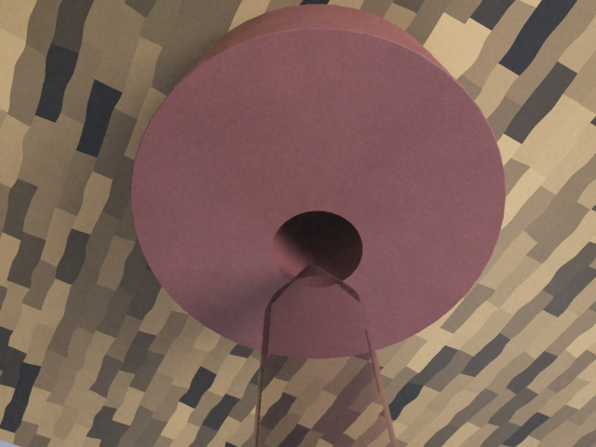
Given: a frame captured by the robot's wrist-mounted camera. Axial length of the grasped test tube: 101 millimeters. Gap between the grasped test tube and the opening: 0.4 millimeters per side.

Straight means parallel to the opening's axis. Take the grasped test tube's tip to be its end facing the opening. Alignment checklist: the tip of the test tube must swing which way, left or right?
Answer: right

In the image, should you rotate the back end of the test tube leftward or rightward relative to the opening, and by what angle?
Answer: Leftward, 2°

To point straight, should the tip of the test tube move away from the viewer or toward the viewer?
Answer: toward

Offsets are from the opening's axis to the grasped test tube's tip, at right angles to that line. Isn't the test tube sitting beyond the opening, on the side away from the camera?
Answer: Yes

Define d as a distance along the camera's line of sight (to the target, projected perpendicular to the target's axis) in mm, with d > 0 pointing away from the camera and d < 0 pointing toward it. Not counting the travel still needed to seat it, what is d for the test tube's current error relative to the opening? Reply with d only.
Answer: 6.4
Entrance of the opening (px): [317, 250]
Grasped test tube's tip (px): [312, 274]
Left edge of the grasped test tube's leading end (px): [301, 275]
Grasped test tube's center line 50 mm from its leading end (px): [319, 382]
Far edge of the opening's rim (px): [317, 287]
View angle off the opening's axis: 33 deg
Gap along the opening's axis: 4.2 mm
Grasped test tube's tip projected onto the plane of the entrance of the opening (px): [312, 267]
